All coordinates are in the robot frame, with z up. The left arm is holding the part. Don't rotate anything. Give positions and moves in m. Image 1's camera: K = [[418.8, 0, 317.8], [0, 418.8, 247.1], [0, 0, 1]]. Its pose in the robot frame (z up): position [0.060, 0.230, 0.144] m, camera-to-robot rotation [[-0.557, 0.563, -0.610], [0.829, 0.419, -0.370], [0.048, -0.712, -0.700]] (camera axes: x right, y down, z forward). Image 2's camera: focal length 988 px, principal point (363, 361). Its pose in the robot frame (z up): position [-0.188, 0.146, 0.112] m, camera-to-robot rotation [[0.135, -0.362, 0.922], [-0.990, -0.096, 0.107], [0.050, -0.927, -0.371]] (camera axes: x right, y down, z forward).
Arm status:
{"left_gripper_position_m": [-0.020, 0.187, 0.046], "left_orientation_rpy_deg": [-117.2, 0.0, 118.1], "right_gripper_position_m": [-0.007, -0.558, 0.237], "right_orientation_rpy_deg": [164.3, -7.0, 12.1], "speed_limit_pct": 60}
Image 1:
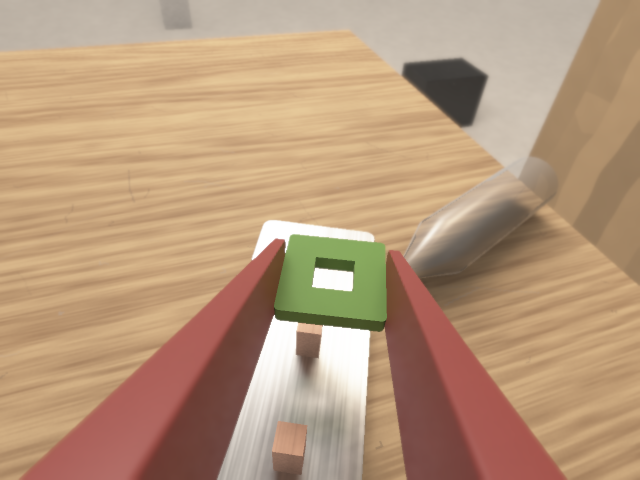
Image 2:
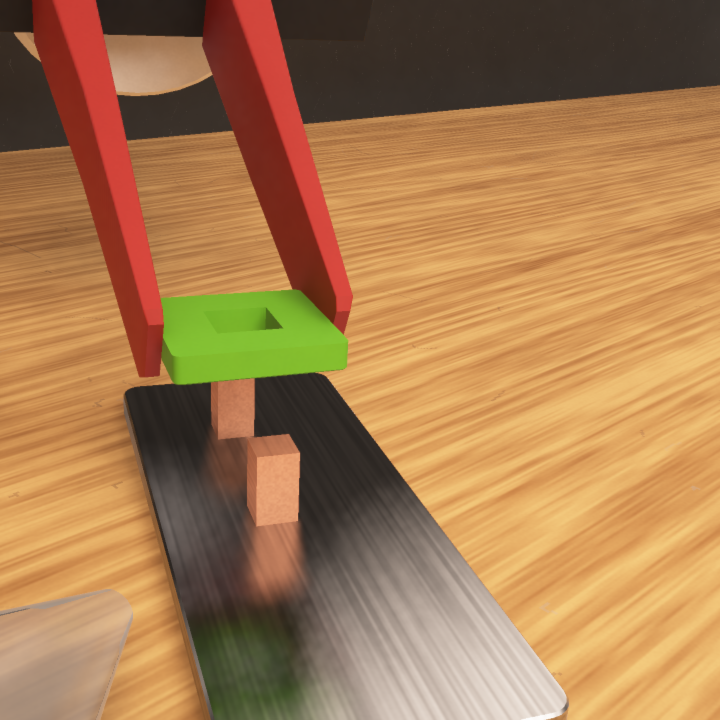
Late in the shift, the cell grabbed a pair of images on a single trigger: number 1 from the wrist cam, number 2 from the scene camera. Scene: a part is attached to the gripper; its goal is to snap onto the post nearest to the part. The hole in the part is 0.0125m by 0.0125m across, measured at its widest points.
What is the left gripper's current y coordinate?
0.187

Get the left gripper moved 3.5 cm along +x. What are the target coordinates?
[0.015, 0.187, 0.046]
